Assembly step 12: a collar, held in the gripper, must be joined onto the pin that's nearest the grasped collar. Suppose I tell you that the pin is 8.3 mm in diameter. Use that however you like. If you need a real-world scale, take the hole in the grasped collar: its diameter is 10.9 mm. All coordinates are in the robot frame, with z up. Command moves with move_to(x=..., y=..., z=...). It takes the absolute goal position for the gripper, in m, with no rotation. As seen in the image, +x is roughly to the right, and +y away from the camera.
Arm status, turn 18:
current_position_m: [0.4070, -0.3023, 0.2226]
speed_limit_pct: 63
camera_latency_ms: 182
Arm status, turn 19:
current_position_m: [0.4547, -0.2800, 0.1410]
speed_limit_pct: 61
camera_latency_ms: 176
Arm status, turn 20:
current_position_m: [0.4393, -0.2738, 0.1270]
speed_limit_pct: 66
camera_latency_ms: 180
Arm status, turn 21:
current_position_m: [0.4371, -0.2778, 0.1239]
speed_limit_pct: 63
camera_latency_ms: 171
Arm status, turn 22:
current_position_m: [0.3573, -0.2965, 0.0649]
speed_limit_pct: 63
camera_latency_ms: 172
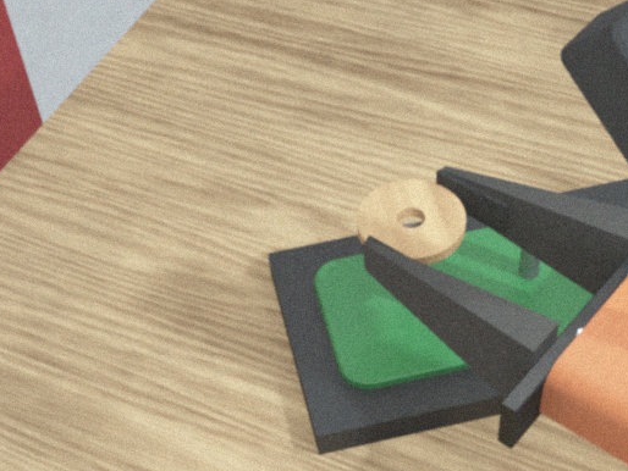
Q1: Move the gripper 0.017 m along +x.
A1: move_to(x=0.3743, y=-0.2965, z=0.0649)
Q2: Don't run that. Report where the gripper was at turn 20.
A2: [0.4393, -0.2738, 0.1270]
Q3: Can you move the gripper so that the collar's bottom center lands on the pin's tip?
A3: move_to(x=0.3570, y=-0.2967, z=0.0629)
